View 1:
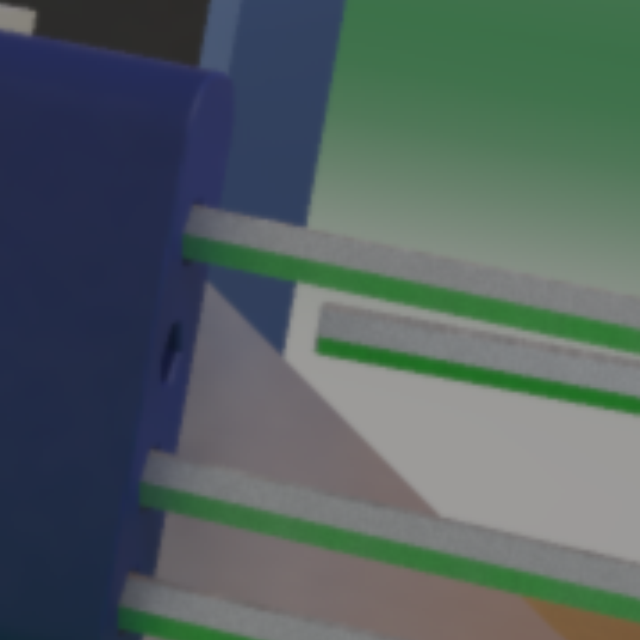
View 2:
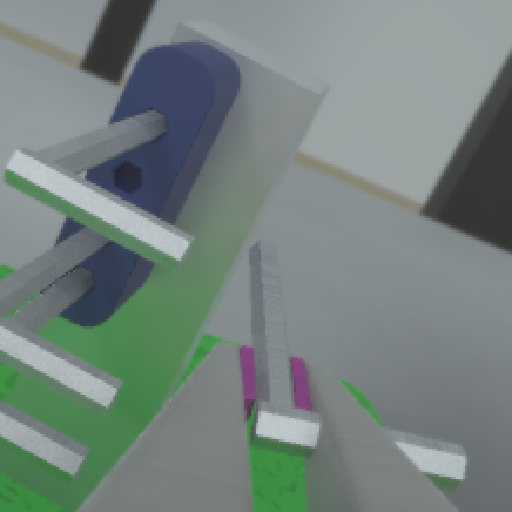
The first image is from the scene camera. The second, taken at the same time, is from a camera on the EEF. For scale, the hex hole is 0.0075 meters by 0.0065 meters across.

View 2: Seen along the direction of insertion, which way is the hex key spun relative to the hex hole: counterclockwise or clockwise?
It's spun counterclockwise.

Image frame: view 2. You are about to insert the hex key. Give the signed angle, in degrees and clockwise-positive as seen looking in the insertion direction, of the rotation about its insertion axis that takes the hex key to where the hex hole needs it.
+12°

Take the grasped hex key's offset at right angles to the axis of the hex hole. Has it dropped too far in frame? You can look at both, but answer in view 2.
Yes

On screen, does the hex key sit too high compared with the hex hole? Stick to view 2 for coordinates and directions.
No

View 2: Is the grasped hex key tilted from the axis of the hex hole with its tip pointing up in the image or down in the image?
up

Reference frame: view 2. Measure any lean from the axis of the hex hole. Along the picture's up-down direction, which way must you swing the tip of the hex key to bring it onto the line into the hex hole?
Downward

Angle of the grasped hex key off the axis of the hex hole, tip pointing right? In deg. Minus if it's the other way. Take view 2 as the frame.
-10

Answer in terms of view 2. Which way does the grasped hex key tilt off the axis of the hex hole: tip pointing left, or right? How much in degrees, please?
10 deg left

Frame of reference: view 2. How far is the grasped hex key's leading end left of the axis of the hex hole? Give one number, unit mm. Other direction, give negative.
-33.6

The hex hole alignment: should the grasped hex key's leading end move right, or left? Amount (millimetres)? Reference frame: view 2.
33.6 mm left
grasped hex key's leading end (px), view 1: [317, 327]
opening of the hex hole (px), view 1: [171, 355]
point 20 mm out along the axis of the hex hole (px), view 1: [342, 392]
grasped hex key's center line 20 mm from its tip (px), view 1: [479, 357]
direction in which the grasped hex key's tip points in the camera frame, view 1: [-0.98, -0.17, 0.11]
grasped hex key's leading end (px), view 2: [263, 252]
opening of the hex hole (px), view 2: [126, 178]
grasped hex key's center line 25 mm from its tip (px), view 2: [266, 293]
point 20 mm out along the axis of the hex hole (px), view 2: [99, 194]
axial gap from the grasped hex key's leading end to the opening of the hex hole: 8.3 mm
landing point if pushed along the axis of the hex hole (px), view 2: [269, 244]
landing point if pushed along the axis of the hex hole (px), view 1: [253, 313]

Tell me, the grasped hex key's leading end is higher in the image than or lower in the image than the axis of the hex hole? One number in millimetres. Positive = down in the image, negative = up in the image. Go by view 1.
-6.8

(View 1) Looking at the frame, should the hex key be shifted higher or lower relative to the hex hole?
Lower
